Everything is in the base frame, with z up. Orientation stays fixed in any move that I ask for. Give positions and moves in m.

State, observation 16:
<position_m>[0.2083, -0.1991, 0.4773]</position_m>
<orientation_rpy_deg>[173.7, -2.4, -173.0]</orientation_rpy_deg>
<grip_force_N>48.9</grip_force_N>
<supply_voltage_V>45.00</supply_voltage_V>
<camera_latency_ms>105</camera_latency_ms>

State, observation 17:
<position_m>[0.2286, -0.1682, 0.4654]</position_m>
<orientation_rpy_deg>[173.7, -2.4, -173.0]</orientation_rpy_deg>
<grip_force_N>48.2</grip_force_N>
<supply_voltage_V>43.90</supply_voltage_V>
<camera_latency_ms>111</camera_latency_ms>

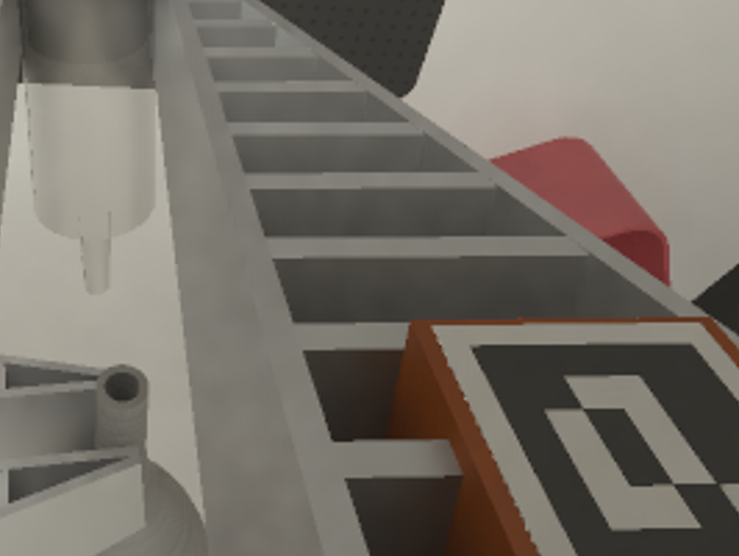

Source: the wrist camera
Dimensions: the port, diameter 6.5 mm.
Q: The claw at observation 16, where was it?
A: [0.2083, -0.1991, 0.4773]
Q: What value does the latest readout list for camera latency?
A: 111 ms
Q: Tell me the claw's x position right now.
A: 0.2286 m
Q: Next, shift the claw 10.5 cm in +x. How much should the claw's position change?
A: [0.1050, 0.0000, 0.0000]
